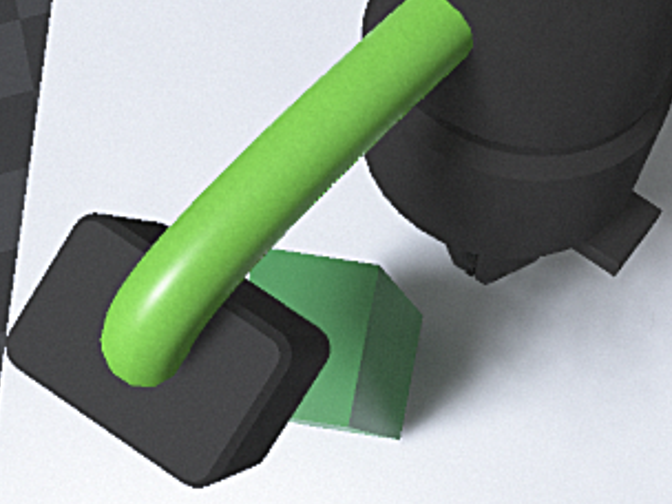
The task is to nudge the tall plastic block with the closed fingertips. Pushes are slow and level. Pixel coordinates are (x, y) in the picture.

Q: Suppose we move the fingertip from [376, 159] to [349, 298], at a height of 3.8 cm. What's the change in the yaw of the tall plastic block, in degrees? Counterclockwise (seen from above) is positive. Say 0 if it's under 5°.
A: 0

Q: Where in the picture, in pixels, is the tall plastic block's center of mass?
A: [336, 354]
